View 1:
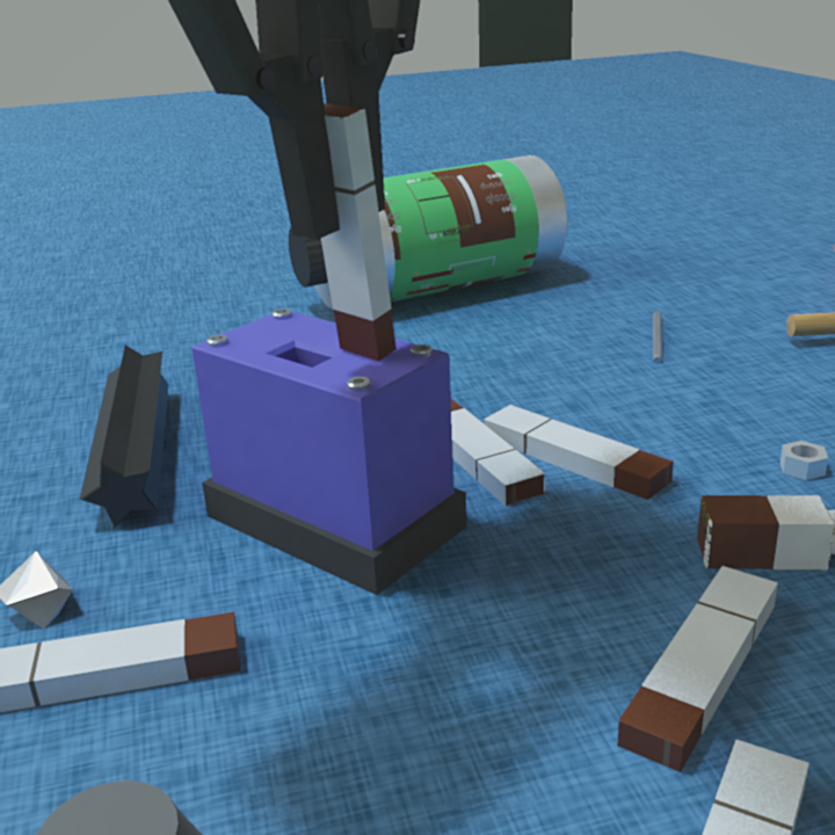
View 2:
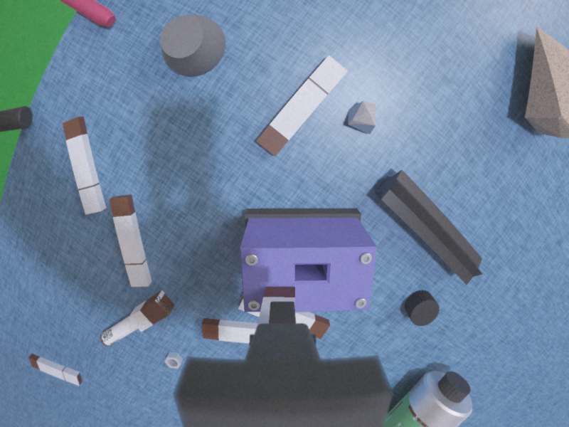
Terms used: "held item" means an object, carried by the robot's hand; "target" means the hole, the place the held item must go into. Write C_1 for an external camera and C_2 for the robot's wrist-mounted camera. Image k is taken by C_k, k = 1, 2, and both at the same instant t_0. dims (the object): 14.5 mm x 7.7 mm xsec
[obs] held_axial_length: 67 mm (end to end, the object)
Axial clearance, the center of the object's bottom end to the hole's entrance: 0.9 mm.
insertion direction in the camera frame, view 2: [-0.01, -0.30, 0.95]
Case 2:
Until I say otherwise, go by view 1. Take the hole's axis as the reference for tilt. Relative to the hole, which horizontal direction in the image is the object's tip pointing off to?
Right
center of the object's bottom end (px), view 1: [368, 349]
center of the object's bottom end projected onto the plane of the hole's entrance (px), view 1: [368, 352]
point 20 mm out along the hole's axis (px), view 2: [315, 295]
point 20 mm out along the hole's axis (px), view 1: [295, 285]
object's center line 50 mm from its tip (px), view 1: [342, 177]
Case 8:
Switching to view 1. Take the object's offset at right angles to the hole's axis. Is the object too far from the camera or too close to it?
Too close to the camera, by 3.3 mm.
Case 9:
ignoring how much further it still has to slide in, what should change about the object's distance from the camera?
make it farther
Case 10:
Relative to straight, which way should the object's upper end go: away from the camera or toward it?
Its upper end should go away from the camera.
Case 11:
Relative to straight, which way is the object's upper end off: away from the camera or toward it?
Its upper end is off toward the camera.
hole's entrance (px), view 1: [303, 353]
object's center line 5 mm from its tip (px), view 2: [279, 297]
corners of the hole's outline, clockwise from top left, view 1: [271, 352], [294, 342], [334, 354], [312, 364]
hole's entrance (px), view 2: [311, 274]
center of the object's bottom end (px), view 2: [280, 293]
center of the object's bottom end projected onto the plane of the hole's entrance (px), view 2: [280, 292]
